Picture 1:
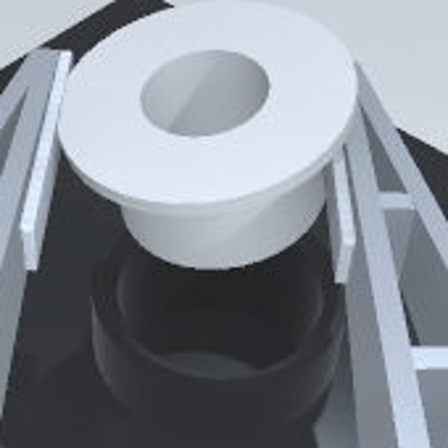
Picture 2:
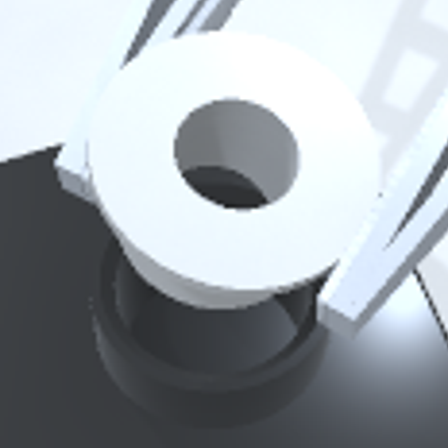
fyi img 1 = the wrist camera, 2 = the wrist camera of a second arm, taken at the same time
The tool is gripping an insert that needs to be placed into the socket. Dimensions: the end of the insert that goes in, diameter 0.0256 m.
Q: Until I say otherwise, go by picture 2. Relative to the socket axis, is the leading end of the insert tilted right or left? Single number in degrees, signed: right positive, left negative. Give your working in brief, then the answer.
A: Leading end at (214, 216)
10 mm back along its center line: (228, 179)
If it were straight, that would be at (214, 172)
The difference has a component of 13.1 px right
At about 8.32 px/mm, that's 13.1 / 8.32 = 1.6 mm
Its back end leans asin(1.6 / 10) = 9° that way, so its leading end points left
=> -9
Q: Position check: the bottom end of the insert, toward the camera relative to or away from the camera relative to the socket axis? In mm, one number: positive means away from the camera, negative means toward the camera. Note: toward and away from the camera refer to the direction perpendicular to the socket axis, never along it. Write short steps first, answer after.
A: Picture 2: leading end at (214, 216), socket at (213, 277)
Picture 1: leading end at (223, 189), socket at (221, 282)
Let g be the gap along the axis, d the offset away from picture 2's camera, and s the offset to the right in picture 2
s ≈ 0.1 mm
In picture 2 it looks 7.8 mm out along the axis: 0.49 g + 0.87 d = 7.8
In picture 1 it looks 11.6 mm out along the axis: 0.62 g - 0.65 d - 0.44 s = 11.6
Solving: g = 17.7 mm, d = -1.0 mm
=> -1.0
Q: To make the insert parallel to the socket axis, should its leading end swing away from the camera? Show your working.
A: Leading end at (214, 216)
10 mm back along its center line: (228, 179)
If it were straight, that would be at (214, 172)
The difference has a component of 5.8 px toward the camera
At about 6.87 px/mm, that's 5.8 / 6.87 = 0.8 mm
Its back end leans asin(0.8 / 10) = 5° that way, so its leading end points away from the camera
=> No
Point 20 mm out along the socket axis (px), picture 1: (229, 180)
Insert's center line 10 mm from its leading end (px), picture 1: (212, 131)
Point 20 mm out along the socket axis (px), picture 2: (213, 200)
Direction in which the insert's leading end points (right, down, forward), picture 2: [-0.12, 0.31, 0.94]
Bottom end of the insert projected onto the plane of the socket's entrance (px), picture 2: (214, 283)
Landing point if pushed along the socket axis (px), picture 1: (216, 277)
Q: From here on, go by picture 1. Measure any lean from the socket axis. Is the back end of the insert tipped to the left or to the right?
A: left
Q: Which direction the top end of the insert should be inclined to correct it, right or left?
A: It should be inclined to the right.
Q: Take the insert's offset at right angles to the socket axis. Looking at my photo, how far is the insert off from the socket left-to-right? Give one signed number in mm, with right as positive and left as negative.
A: -0.7 mm
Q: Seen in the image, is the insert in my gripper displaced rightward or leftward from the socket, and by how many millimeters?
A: Leftward, 0.7 mm
